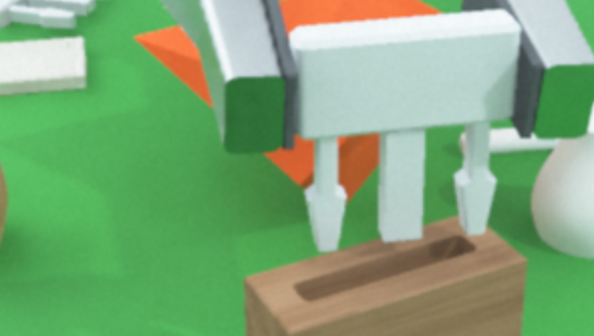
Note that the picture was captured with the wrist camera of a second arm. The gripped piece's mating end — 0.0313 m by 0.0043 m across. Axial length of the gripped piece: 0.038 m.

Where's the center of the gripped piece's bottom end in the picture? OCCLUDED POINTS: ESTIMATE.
[399, 235]
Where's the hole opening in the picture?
[386, 266]
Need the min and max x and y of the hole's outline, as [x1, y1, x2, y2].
[290, 233, 479, 303]
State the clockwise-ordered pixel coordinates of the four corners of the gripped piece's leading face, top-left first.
[313, 238], [477, 219], [485, 233], [318, 252]
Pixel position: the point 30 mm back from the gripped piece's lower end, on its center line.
[404, 72]
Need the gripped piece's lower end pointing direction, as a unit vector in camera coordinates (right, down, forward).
[0.01, 0.90, 0.43]
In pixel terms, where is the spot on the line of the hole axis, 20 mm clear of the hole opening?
[389, 160]
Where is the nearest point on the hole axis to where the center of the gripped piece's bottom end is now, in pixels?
[387, 249]
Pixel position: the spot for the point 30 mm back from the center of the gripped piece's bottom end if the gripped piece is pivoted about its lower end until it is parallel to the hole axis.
[404, 72]
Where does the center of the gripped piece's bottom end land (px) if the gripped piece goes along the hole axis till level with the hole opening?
[399, 253]
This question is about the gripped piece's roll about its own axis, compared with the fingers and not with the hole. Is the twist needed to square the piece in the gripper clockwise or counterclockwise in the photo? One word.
clockwise
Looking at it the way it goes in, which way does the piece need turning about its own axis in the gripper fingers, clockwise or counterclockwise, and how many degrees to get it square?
2° clockwise
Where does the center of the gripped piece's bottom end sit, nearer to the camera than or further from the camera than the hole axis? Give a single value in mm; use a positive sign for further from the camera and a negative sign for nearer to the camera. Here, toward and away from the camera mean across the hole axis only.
+4
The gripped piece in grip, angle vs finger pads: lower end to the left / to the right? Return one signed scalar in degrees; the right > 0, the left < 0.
+2
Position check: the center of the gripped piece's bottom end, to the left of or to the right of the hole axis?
right
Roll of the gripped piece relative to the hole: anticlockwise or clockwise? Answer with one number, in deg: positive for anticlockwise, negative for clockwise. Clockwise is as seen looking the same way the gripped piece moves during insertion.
-16
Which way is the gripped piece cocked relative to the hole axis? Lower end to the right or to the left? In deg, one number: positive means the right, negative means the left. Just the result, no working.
0
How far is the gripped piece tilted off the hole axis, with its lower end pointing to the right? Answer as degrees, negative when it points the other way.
0
